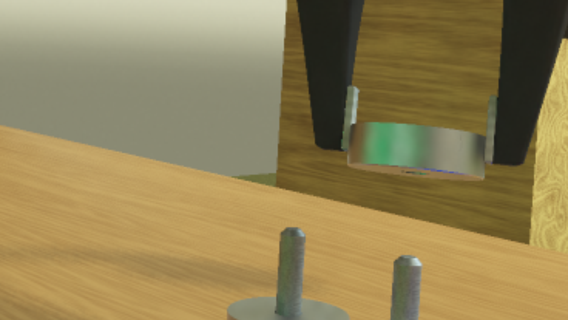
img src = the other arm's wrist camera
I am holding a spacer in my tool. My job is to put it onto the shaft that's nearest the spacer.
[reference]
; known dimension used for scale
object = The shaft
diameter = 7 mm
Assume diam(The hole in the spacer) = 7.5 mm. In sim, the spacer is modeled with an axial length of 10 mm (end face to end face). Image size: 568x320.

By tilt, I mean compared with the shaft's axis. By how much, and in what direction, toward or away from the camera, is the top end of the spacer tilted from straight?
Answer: 11° away from the camera

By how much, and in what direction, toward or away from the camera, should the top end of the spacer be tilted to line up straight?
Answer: 11° toward the camera
